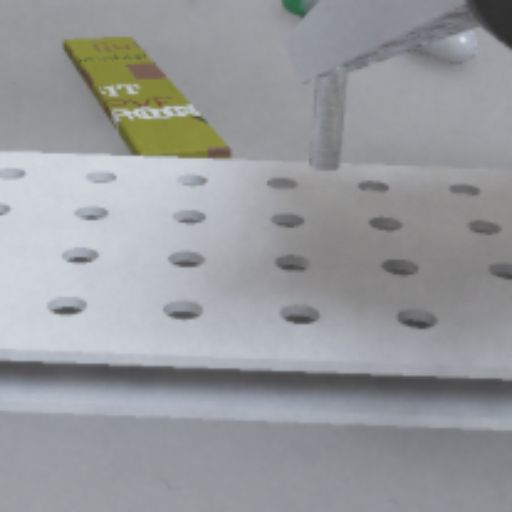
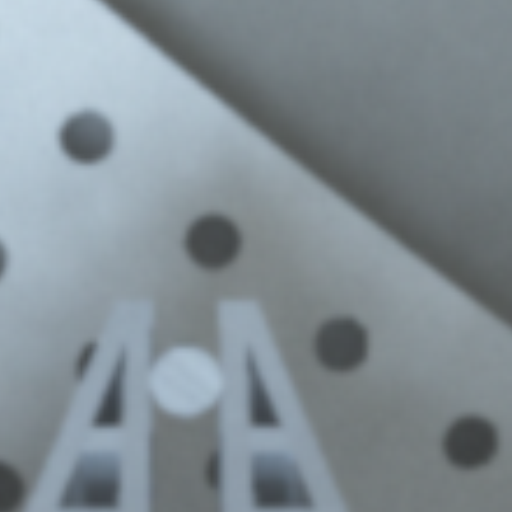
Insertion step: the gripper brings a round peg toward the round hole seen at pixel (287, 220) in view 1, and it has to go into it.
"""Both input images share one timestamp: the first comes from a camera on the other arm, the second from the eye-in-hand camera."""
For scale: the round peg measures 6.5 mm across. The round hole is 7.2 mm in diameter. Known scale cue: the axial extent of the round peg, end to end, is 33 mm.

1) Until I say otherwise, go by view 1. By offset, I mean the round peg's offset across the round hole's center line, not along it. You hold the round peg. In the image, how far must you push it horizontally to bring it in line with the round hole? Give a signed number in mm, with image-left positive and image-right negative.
+7.0 mm

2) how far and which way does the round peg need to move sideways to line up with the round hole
7.0 mm left

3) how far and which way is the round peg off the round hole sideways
7.0 mm right

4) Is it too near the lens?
No

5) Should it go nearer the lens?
Yes
